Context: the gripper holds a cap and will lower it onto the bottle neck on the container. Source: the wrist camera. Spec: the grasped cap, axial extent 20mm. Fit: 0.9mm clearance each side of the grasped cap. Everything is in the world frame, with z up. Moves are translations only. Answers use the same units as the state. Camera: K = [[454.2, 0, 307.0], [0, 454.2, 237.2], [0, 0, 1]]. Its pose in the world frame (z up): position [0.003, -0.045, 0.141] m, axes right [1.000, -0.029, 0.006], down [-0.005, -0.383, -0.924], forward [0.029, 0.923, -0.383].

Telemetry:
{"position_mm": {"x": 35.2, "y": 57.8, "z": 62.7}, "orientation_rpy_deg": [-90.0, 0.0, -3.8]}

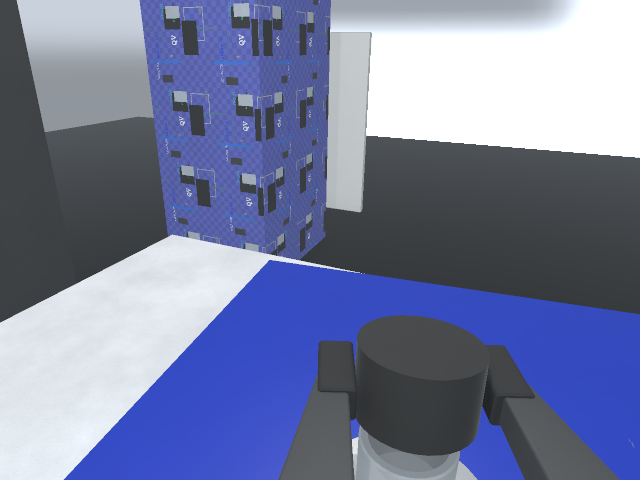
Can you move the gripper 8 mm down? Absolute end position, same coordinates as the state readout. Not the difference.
{"x": 35.2, "y": 57.8, "z": 54.7}
